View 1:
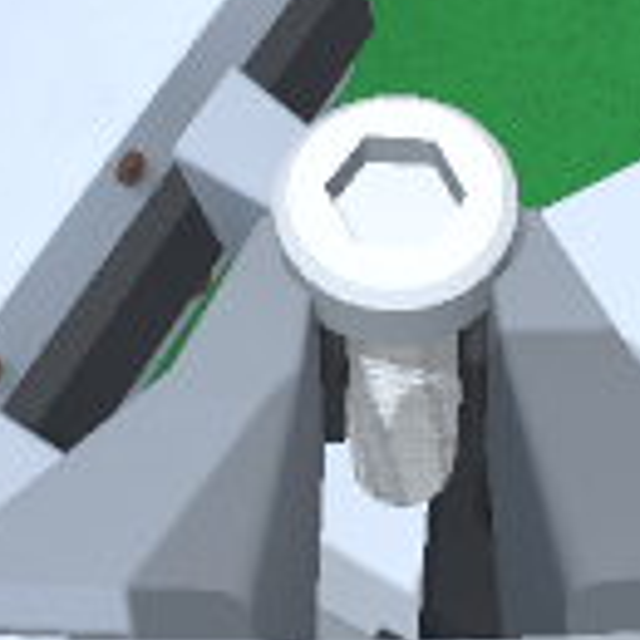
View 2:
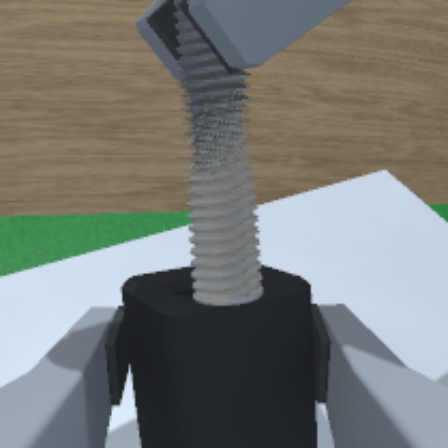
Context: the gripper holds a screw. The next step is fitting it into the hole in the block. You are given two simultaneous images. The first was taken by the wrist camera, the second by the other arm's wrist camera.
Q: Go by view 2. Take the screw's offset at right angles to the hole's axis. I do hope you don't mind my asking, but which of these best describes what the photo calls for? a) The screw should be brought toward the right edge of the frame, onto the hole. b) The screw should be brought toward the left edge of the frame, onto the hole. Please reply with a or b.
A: b
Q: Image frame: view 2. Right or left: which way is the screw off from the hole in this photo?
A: It's off to the right.
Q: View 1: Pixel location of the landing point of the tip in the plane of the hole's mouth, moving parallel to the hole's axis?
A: (402,463)
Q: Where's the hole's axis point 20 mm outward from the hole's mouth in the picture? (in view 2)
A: (195,180)
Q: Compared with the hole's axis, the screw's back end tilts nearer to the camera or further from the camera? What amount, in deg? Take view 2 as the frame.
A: 0.1° nearer
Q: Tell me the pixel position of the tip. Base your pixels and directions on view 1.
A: (402,460)
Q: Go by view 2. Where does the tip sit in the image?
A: (227,296)
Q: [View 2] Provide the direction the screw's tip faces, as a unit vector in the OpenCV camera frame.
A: [0.06, 0.99, 0.11]
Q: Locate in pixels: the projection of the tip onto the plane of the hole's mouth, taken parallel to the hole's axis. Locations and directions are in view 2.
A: (228,305)
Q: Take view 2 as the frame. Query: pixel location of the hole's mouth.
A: (204,285)
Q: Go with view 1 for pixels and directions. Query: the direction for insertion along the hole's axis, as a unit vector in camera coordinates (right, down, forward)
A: [0.00, 0.60, 0.80]
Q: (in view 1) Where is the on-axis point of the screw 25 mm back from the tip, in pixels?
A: (400,383)
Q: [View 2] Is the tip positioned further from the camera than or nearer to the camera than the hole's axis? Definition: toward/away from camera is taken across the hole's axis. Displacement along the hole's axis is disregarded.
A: nearer
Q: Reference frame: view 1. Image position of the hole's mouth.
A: (539,494)
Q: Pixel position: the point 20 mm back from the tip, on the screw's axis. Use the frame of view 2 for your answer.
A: (220,175)
